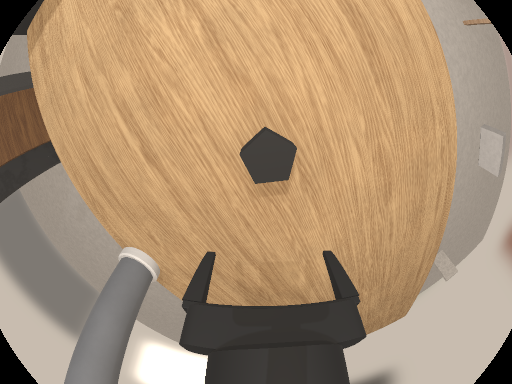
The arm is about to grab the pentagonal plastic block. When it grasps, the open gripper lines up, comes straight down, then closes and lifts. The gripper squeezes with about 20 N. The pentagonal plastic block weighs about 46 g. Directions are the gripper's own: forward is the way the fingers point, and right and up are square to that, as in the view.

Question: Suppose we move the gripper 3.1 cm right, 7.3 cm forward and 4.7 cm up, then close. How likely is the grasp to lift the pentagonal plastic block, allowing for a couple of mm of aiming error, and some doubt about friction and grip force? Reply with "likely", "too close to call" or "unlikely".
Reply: unlikely

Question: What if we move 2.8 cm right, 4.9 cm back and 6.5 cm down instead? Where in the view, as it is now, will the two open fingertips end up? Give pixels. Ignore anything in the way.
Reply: [249, 334] and [342, 325]

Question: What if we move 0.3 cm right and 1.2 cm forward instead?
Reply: [221, 244] and [322, 242]

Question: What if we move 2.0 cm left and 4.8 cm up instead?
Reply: [179, 204] and [310, 205]

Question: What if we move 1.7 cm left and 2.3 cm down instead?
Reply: [202, 268] and [300, 270]

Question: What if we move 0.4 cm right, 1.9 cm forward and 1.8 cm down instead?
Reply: [225, 251] and [317, 250]

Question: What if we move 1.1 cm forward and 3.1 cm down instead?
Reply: [222, 266] and [313, 265]

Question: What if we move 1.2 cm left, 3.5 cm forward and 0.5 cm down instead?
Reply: [210, 231] and [301, 231]
